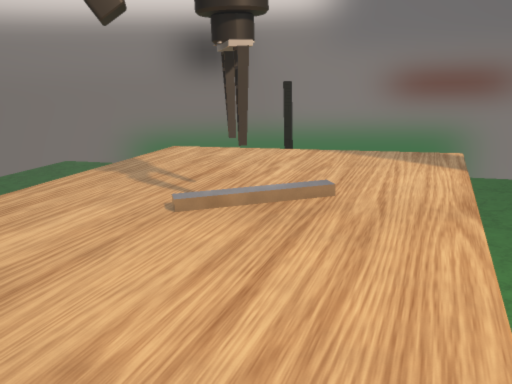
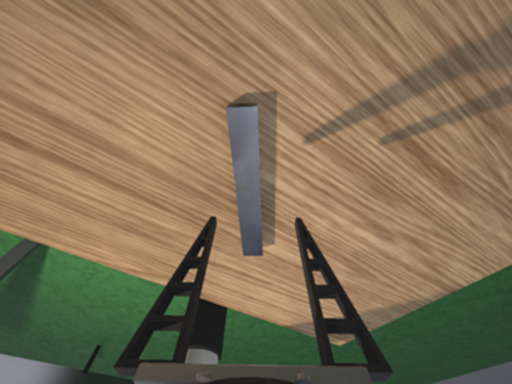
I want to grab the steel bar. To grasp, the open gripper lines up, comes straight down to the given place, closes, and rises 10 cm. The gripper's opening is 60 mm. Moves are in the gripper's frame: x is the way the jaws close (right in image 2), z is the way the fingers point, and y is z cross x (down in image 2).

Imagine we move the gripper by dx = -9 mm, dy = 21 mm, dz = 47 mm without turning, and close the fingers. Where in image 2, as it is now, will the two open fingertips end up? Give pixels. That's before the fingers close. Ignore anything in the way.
(217, 204) and (277, 205)

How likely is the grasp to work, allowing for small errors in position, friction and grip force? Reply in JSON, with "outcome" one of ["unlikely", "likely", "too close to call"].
{"outcome": "unlikely"}
